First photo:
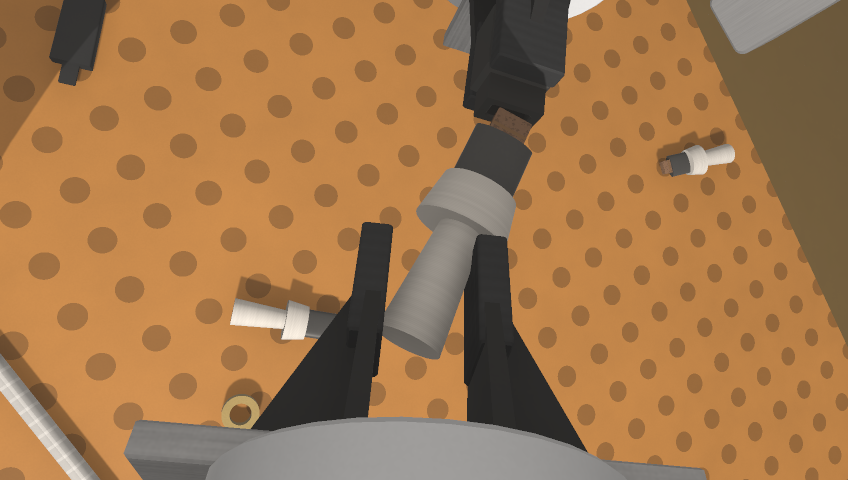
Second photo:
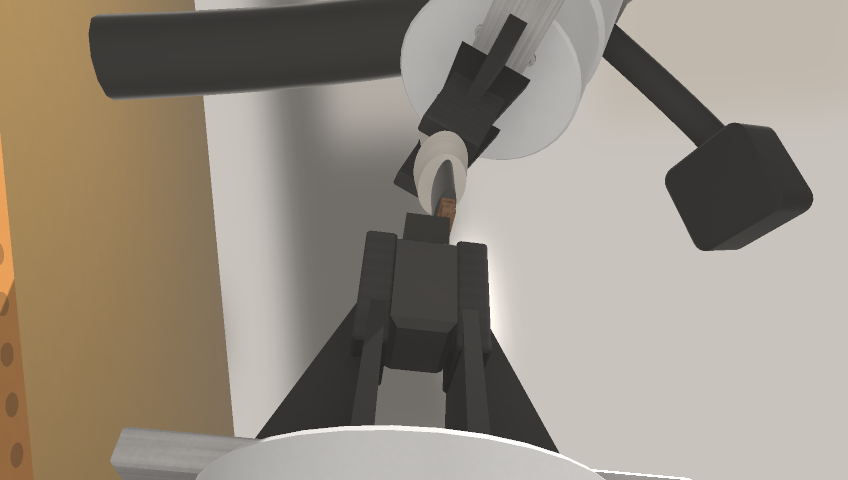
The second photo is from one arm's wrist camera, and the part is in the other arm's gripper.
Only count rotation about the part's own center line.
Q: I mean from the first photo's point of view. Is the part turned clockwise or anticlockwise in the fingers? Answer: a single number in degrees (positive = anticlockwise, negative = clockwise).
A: -9
